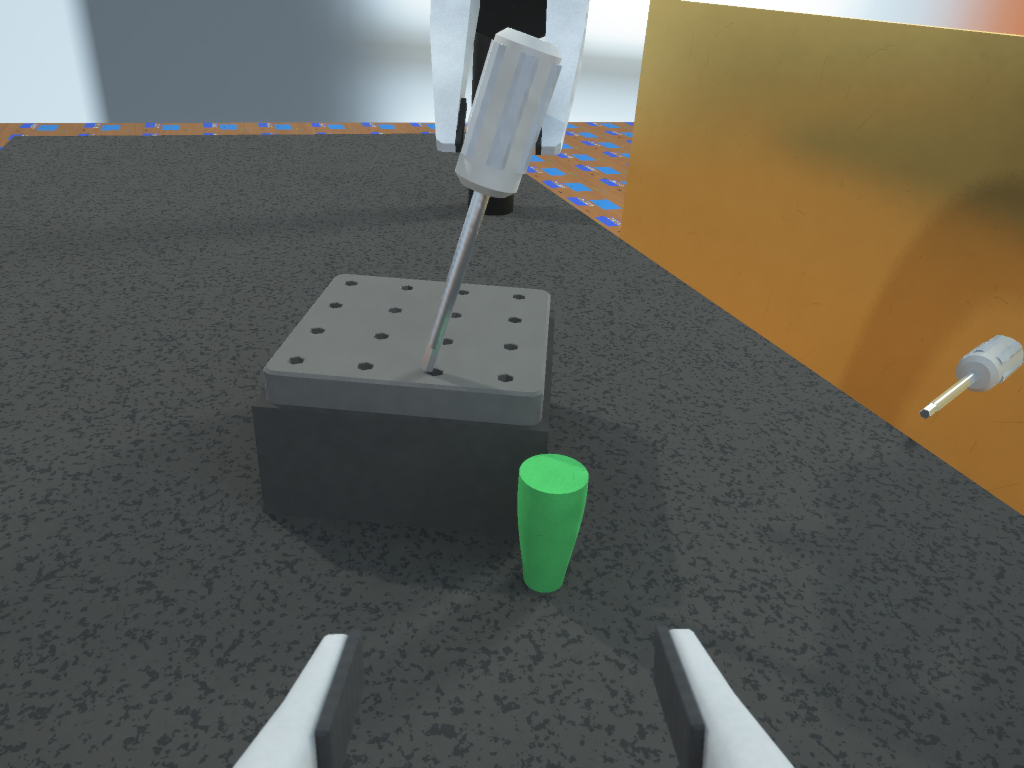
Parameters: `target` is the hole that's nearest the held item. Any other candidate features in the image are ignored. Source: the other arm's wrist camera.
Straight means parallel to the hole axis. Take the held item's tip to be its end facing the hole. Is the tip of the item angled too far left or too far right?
Too far left
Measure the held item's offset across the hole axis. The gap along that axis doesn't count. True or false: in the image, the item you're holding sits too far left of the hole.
True
